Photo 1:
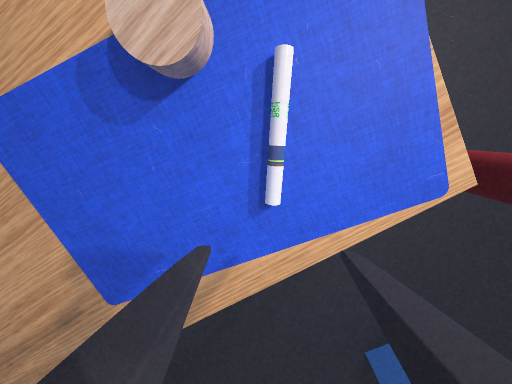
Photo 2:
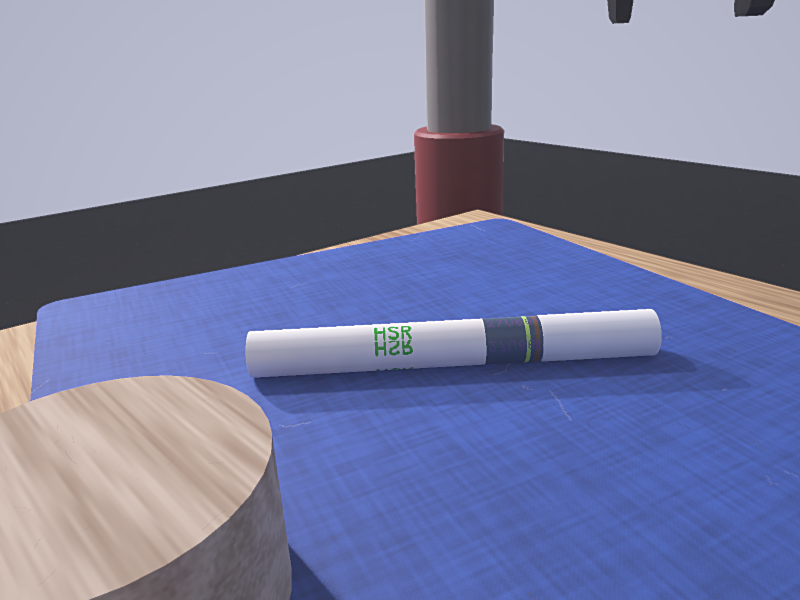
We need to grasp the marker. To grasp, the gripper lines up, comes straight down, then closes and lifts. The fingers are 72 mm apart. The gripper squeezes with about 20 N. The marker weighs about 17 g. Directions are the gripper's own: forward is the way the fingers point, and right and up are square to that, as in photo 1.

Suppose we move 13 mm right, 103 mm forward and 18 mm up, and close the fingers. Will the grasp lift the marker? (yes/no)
yes

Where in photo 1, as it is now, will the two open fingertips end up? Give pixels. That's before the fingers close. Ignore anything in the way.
(246, 178) and (316, 180)

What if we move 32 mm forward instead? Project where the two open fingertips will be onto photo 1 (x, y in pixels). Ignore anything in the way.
(222, 223) and (322, 226)

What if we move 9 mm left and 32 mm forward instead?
(209, 223) and (309, 226)
